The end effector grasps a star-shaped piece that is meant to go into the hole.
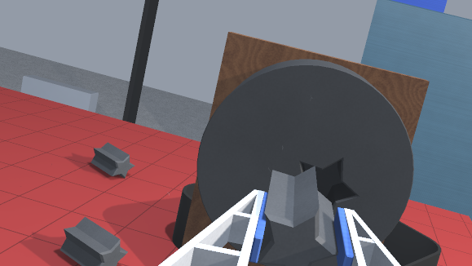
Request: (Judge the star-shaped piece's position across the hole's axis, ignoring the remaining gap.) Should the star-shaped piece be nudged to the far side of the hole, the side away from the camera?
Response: Yes

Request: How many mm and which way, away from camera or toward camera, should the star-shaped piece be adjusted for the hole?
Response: 4 mm away from the camera.

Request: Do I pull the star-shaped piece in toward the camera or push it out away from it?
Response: Push it out away from the camera, 4 mm.

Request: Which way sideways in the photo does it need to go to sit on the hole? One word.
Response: right

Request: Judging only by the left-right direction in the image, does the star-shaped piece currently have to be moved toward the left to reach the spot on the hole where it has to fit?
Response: No

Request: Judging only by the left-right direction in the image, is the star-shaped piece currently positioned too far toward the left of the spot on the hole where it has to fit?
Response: Yes
